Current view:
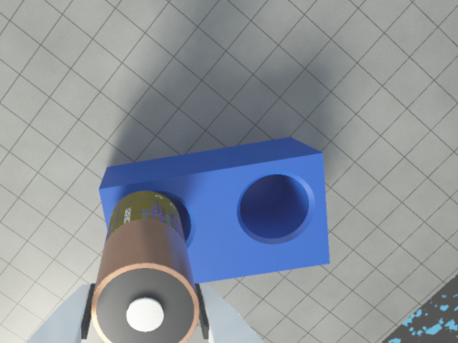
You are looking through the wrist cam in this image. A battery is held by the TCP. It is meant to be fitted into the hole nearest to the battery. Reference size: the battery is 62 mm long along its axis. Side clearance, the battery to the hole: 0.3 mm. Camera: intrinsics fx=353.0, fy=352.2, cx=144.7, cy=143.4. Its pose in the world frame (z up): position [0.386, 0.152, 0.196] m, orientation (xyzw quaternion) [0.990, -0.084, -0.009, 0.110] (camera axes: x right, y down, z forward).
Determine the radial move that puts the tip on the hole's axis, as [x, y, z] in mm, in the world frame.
[5.1, -5.2, 0.0]
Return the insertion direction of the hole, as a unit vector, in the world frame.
[0.00, 0.00, -1.00]
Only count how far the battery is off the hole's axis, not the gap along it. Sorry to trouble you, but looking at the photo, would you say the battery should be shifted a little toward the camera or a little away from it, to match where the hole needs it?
away
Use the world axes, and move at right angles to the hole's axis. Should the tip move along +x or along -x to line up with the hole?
+x
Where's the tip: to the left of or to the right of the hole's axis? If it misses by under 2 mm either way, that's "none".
Left
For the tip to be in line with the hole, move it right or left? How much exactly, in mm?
Right, 5.7 mm
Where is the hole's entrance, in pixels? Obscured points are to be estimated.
[157, 227]
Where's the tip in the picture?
[145, 223]
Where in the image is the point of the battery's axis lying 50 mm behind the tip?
[145, 289]
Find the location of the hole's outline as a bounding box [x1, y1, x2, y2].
[122, 194, 191, 258]
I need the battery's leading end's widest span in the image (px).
70 px
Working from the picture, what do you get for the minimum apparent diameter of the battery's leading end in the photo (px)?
64 px
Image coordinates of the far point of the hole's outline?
[158, 258]
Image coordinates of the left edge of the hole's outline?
[122, 228]
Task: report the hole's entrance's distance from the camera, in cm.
17.6 cm
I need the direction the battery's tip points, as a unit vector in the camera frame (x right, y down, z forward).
[0.00, -0.22, 0.98]
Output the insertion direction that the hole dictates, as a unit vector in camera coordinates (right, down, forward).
[0.00, -0.22, 0.98]
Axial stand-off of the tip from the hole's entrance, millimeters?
4.9 mm
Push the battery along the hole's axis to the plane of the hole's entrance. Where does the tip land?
[145, 219]
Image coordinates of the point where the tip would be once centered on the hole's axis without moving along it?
[157, 232]
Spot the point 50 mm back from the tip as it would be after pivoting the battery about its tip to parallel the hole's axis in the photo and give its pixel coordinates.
[145, 289]
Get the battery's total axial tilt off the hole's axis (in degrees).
0 deg
